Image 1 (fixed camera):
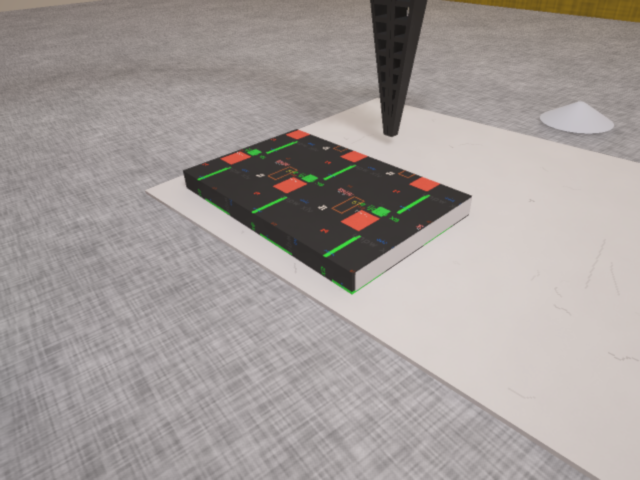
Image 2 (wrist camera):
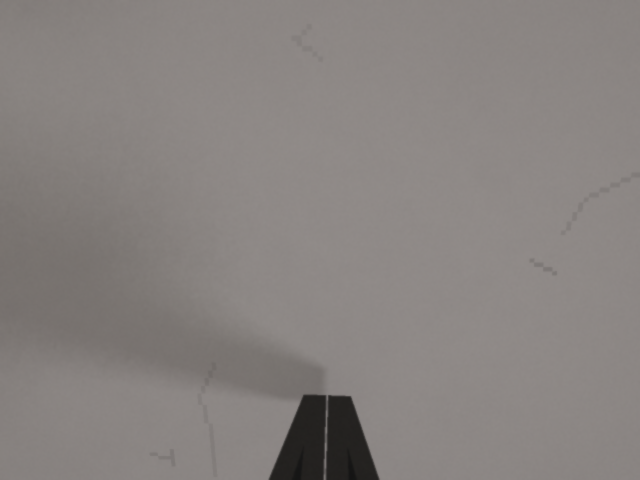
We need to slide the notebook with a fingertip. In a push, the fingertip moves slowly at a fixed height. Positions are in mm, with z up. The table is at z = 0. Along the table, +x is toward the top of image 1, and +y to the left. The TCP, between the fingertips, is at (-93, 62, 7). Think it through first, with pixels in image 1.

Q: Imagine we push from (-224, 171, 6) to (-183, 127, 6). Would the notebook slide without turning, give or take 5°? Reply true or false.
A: Center of mass: (317, 191)
Path: (199, 244) to (293, 200)
Looking along the push, its line passes 2 mm left of the center of mass.
That leaves almost no lever to turn it.
Answer: true
